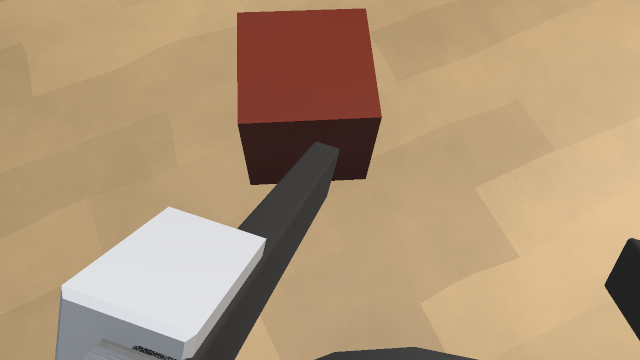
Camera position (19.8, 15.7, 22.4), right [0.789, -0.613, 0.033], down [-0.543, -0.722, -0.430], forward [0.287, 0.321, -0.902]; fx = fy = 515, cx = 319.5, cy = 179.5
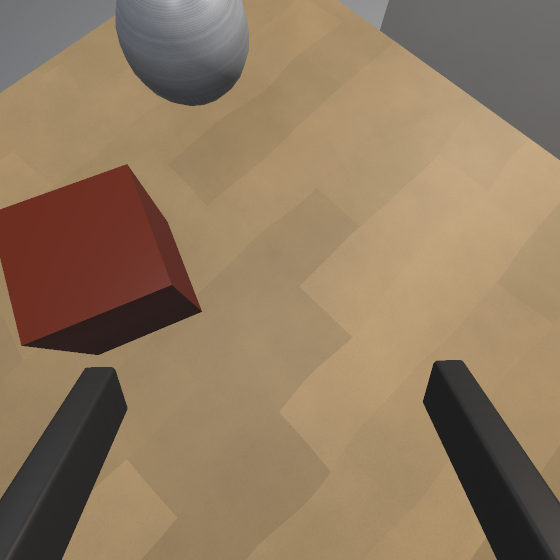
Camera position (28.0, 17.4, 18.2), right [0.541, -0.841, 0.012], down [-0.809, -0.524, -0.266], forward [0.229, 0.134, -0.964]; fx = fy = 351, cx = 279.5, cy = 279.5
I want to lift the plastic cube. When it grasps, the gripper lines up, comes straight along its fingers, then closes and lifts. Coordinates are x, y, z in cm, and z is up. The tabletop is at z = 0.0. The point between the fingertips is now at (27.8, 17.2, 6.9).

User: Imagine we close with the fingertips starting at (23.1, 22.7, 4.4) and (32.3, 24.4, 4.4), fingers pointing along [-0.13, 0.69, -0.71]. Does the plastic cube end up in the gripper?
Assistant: No
